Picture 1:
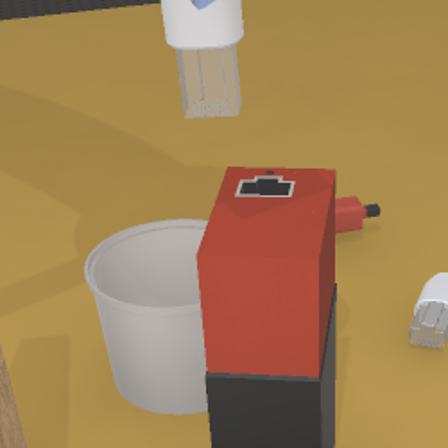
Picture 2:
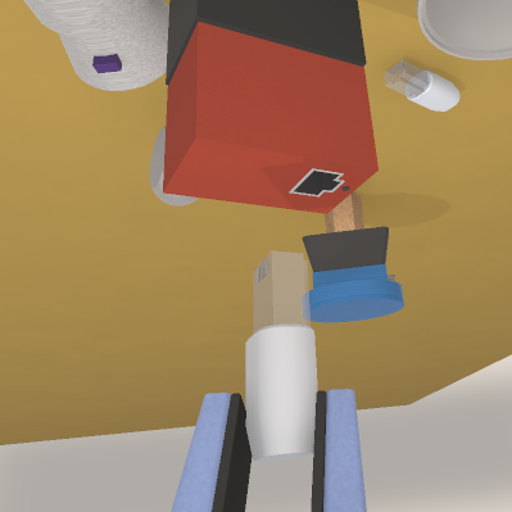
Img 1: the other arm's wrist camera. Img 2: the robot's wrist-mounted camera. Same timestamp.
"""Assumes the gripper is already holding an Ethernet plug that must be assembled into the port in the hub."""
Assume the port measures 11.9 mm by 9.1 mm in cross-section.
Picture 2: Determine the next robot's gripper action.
Swing the Ethernet plug's tail end 3° further from the camera, pivoting on its tip. Turn it 3° clockwise, as seen from its tail end. Move the Ethernet plug 9.7 mm to the right and 14.3 mm further from the camera. Then slide it straight in.
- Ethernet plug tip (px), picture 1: [213, 111]
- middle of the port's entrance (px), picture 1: [265, 188]
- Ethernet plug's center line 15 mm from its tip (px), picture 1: [205, 39]
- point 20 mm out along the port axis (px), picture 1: [262, 105]
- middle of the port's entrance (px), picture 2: [315, 183]
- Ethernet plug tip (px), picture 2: [277, 261]
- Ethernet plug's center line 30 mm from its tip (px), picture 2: [282, 418]
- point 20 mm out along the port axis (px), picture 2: [322, 260]
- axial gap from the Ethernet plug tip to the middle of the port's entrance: 24.4 mm
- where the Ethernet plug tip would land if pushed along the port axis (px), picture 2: [272, 157]
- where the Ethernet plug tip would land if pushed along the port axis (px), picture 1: [220, 216]
